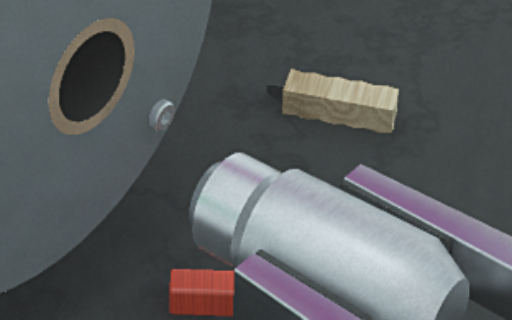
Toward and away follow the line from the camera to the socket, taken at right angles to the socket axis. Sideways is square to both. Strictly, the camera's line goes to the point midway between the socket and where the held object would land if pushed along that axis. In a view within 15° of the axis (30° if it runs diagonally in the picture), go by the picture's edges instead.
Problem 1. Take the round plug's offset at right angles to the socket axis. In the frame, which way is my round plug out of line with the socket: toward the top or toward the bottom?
bottom
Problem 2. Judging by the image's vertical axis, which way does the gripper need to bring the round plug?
Up
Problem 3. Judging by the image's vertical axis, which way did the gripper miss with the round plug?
Down
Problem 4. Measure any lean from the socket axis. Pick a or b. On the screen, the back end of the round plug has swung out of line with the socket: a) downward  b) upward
b
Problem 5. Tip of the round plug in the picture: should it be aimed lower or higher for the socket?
higher
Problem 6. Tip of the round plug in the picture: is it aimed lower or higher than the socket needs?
lower
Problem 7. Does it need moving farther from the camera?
No.
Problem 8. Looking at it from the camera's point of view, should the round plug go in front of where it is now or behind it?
front
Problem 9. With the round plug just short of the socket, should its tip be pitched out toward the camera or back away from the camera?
Back away from the camera
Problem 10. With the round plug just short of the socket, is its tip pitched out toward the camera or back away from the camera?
Out toward the camera
